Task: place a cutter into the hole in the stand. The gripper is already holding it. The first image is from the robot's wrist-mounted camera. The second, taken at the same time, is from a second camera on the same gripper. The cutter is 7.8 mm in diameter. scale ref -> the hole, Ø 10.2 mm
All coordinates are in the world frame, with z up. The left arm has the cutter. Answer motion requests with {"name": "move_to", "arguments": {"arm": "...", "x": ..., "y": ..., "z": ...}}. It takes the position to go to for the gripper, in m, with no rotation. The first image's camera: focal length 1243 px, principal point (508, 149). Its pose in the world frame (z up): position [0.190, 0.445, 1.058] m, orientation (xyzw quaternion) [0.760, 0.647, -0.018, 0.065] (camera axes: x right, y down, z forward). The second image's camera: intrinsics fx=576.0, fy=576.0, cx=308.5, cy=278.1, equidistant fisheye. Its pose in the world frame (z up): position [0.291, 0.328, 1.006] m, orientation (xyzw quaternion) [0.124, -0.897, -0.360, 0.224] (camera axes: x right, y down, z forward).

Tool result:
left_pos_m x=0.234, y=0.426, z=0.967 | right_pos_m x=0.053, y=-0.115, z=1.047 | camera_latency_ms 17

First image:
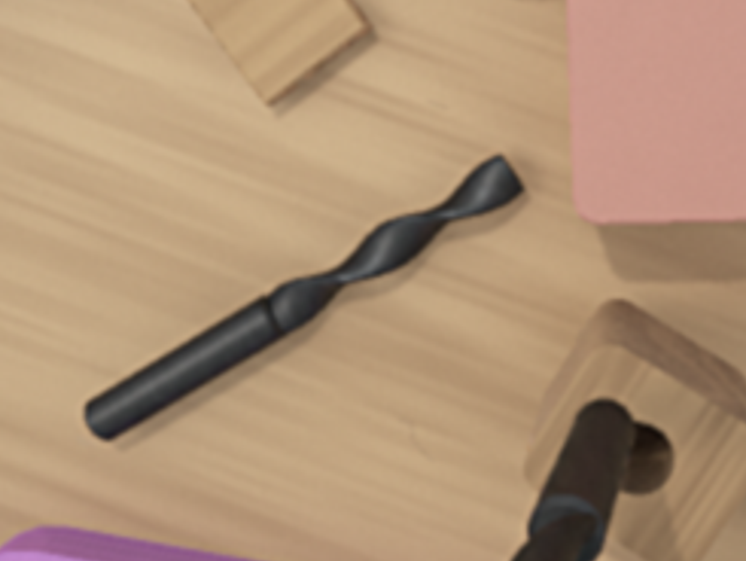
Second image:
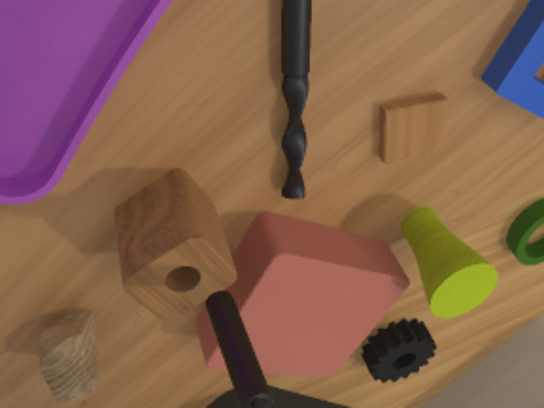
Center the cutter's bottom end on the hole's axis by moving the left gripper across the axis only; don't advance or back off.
{"name": "move_to", "arguments": {"arm": "left", "x": 0.242, "y": 0.429, "z": 0.967}}
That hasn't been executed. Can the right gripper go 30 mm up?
{"name": "move_to", "arguments": {"arm": "right", "x": 0.053, "y": -0.115, "z": 1.077}}
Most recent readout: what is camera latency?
17 ms
